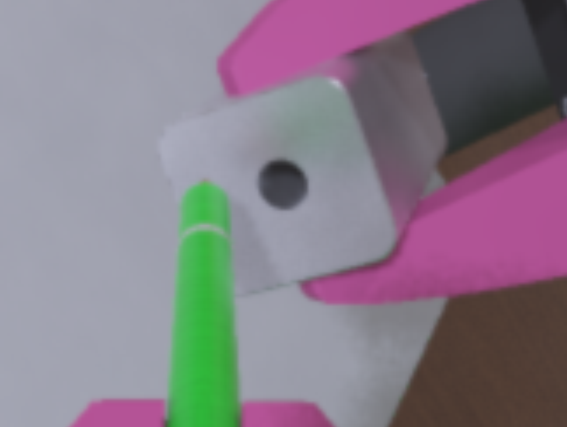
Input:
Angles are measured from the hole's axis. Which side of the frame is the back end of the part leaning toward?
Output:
Right

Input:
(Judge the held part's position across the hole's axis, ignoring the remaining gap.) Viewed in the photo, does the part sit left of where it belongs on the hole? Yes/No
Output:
Yes

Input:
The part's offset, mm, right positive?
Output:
-11.4 mm

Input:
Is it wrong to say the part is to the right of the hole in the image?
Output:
Yes

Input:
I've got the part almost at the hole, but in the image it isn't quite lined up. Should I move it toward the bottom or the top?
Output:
bottom

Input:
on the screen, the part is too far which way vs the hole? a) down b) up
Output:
b

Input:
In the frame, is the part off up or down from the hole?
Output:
up
